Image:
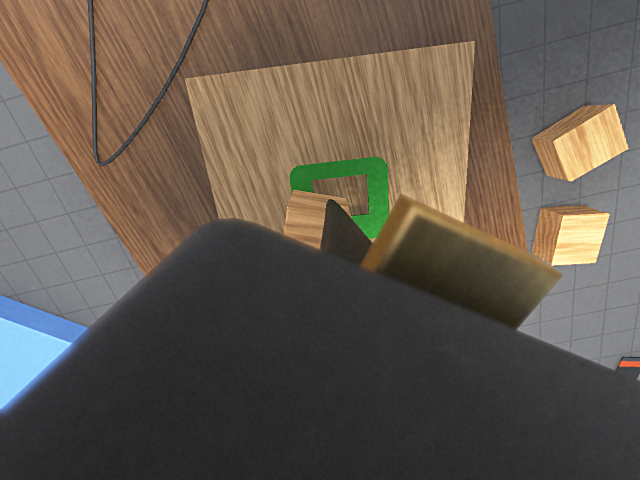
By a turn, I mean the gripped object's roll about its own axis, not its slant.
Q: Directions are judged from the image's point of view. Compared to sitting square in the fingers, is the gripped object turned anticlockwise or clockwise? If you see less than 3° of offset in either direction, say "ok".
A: Anticlockwise
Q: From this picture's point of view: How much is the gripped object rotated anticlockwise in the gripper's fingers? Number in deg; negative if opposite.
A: 15
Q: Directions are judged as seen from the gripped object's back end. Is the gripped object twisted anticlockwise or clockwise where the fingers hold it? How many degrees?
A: Anticlockwise, 15°
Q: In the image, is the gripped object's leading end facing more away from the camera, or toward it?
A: Away
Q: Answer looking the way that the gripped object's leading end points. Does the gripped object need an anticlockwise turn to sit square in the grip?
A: No
